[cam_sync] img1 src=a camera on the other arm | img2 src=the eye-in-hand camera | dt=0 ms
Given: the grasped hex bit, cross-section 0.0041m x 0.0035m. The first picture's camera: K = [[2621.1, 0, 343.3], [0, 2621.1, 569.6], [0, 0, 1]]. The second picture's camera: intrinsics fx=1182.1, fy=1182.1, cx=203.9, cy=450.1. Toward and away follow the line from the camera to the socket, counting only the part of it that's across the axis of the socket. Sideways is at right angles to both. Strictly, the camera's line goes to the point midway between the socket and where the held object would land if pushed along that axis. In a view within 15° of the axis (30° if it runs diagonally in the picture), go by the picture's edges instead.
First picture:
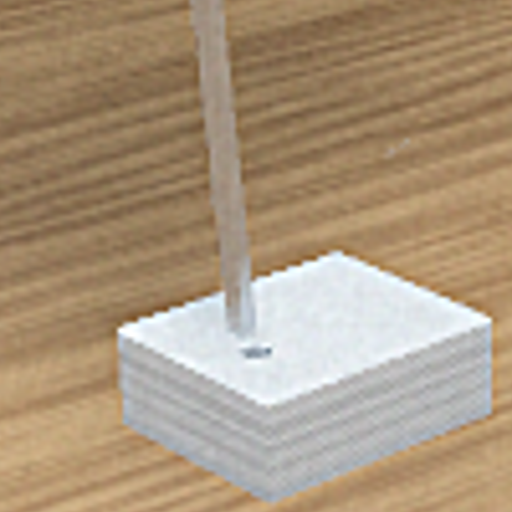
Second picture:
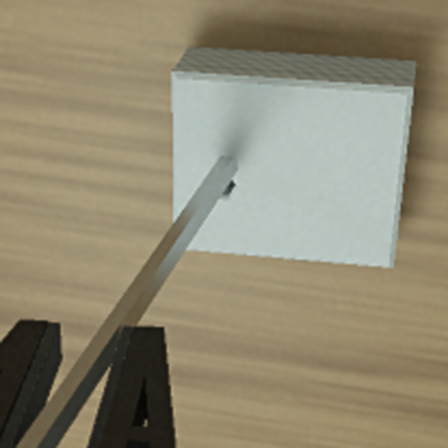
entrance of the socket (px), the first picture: x=255, y=349
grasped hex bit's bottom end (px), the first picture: x=242, y=328
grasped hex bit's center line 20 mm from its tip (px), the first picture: x=226, y=183
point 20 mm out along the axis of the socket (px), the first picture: x=250, y=198
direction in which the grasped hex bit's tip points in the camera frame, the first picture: [0.08, 0.83, 0.55]
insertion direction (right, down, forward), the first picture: [0.01, 0.87, 0.49]
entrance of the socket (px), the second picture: x=221, y=185
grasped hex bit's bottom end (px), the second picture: x=226, y=166
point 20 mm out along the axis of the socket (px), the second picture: x=199, y=236
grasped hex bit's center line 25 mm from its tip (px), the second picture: x=182, y=232
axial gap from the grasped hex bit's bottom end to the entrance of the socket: 1.3 mm
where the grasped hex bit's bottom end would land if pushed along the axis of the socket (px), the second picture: x=228, y=163
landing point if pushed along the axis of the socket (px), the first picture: x=242, y=338
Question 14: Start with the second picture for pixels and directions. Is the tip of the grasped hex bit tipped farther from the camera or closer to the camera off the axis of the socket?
closer
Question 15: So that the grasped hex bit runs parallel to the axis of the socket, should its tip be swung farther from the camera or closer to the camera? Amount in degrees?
3 deg farther
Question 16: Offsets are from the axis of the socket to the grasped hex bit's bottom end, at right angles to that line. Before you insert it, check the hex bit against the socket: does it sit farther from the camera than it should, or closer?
Closer
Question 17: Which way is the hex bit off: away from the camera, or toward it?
toward
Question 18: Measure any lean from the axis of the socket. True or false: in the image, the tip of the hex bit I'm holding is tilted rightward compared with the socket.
True
